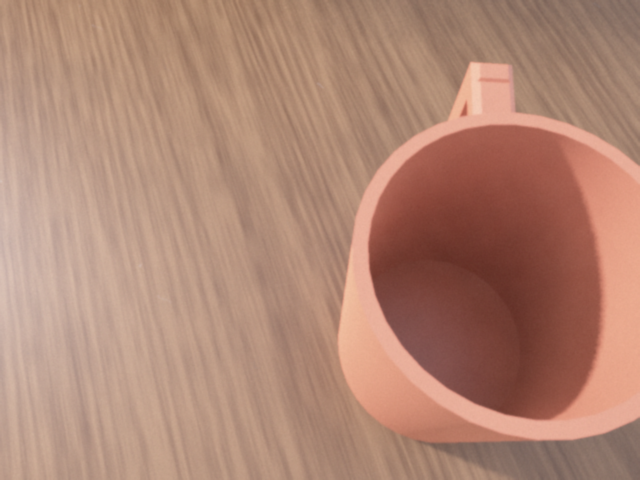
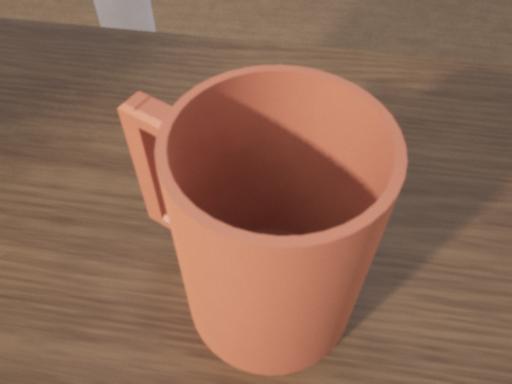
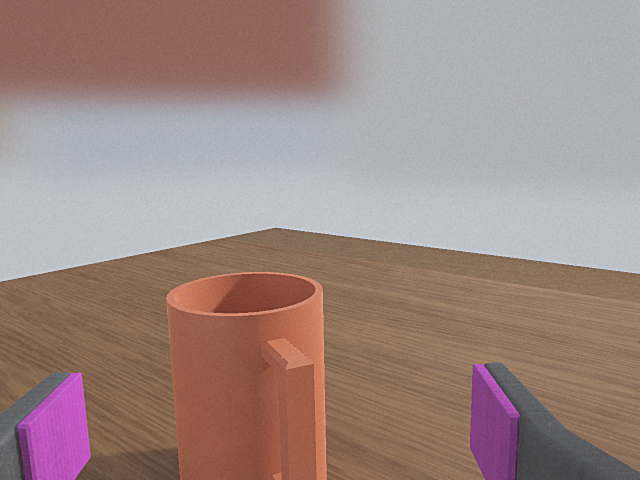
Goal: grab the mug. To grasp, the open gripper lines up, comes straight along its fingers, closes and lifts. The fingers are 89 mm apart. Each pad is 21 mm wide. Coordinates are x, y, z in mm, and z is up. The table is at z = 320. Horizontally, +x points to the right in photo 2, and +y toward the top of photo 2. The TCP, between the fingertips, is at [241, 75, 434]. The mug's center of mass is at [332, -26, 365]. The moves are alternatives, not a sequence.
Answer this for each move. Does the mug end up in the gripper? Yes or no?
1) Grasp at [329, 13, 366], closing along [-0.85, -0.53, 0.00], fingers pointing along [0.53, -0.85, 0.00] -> No
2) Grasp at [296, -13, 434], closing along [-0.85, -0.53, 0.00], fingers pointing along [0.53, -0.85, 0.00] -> No
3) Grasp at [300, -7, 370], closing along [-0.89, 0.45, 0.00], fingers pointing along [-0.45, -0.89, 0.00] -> No
